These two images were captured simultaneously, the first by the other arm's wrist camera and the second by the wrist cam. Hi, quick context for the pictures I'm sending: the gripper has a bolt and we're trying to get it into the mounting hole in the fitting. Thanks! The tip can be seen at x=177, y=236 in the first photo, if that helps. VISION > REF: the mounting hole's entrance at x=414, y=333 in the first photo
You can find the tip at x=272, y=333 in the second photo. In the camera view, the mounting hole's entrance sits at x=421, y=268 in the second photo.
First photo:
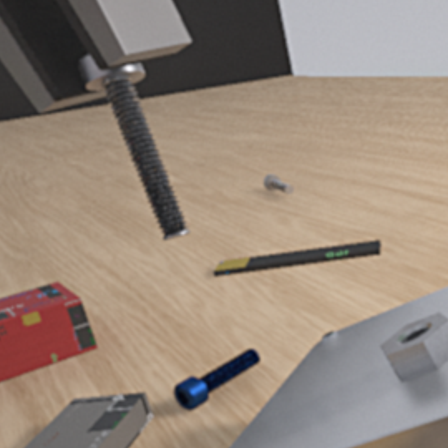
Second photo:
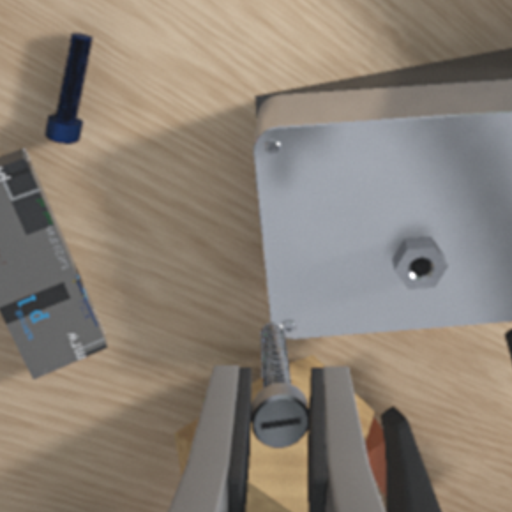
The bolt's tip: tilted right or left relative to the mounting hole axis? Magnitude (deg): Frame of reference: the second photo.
6° left
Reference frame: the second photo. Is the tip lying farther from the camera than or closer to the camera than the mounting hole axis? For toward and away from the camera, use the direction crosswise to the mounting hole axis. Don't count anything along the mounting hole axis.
Closer
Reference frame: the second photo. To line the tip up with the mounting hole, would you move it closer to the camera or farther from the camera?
Farther
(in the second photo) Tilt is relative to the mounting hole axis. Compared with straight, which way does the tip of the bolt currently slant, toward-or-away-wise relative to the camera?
Away from the camera
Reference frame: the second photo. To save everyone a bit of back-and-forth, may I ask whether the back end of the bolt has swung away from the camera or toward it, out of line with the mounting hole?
Toward
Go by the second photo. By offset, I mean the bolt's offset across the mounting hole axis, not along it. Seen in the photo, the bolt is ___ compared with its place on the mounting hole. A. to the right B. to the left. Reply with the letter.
B
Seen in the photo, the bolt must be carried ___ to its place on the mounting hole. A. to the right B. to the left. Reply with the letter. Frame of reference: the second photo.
A
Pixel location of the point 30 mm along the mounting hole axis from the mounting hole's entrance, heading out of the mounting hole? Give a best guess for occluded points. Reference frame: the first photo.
x=339, y=193
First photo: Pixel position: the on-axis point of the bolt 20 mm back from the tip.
x=140, y=142
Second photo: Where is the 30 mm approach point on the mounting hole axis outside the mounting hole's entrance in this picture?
x=439, y=334
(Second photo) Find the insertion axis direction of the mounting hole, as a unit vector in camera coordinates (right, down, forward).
[-0.06, -0.36, 0.93]
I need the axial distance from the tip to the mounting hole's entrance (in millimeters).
35.4
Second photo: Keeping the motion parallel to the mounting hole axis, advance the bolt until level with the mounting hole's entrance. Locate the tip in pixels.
x=276, y=253
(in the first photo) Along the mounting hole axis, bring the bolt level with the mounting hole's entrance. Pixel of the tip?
x=264, y=376
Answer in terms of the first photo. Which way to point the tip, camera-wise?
Away from the camera.
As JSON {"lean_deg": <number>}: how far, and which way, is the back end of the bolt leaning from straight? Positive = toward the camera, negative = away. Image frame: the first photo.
{"lean_deg": -7}
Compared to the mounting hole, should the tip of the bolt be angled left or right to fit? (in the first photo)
Right.
